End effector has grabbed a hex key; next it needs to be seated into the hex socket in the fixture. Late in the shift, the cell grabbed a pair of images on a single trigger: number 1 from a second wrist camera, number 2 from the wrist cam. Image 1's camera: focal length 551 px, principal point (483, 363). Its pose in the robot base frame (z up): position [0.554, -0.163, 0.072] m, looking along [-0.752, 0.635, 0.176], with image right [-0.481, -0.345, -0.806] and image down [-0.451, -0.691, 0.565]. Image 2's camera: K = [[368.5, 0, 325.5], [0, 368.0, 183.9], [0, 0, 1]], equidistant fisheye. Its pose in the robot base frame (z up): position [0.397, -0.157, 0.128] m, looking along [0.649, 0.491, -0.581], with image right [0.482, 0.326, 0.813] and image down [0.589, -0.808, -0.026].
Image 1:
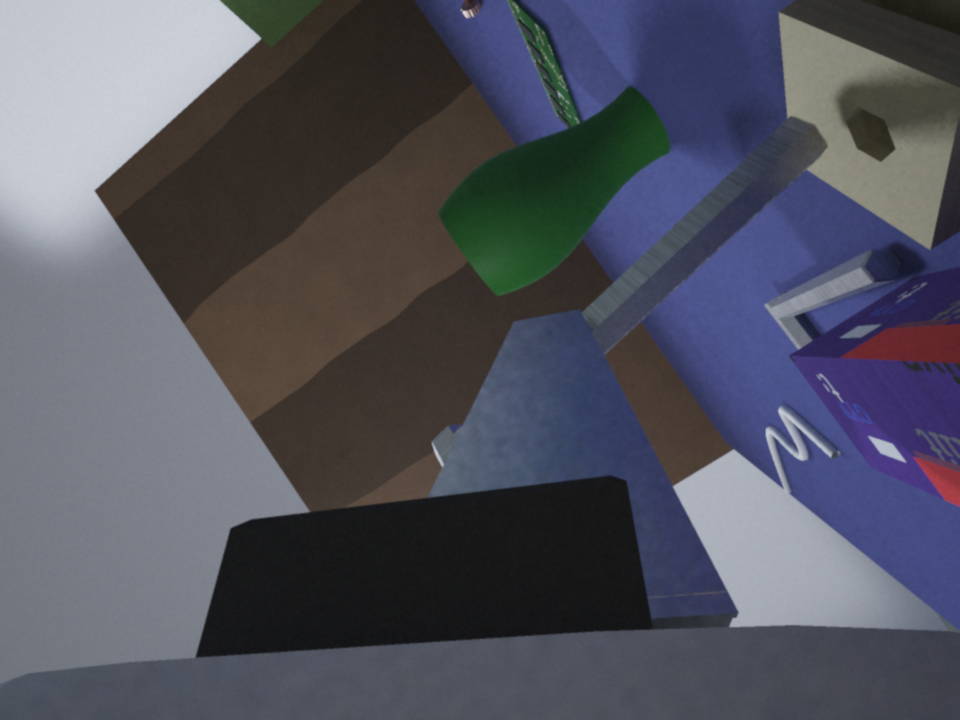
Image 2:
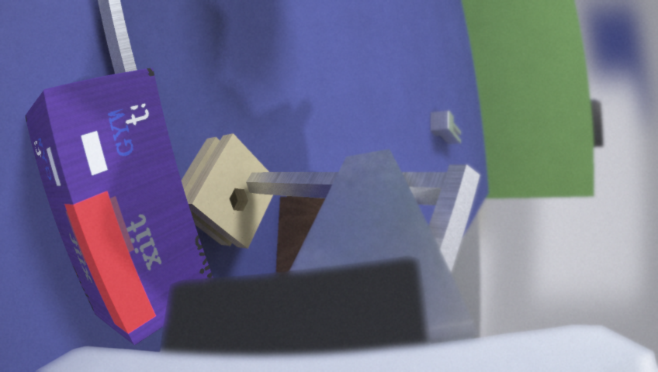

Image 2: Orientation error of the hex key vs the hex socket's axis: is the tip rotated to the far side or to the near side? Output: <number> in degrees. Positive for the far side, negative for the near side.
8.3
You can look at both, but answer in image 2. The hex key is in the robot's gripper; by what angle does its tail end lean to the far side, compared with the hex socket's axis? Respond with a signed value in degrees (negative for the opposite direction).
-8.3
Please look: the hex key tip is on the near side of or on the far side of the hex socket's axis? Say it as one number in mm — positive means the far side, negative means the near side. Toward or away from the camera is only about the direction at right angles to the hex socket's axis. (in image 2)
4.3
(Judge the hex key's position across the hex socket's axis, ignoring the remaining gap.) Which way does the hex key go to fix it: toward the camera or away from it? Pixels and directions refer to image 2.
Toward the camera, 4.3 mm.
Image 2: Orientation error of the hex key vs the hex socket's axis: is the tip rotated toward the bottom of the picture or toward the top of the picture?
up
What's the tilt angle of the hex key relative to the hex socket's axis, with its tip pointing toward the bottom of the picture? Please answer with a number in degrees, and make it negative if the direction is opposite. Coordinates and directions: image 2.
-2.7
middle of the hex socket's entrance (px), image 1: (869, 135)
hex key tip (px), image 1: (807, 135)
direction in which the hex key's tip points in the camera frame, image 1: [0.71, -0.68, -0.16]
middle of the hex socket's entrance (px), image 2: (238, 199)
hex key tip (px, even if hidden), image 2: (254, 183)
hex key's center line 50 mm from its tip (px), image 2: (354, 186)
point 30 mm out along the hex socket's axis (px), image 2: (297, 199)
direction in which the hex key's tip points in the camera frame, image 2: [-0.72, -0.02, 0.69]
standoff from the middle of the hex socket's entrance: 4.8 mm
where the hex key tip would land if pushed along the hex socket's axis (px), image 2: (246, 183)
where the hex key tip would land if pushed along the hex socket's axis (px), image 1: (833, 116)
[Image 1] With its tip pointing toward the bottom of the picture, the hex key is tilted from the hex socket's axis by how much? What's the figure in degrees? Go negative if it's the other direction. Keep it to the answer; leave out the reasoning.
-8.7
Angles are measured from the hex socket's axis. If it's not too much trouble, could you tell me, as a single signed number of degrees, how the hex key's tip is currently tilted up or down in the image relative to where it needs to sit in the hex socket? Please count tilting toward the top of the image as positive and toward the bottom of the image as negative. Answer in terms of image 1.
+8.7°
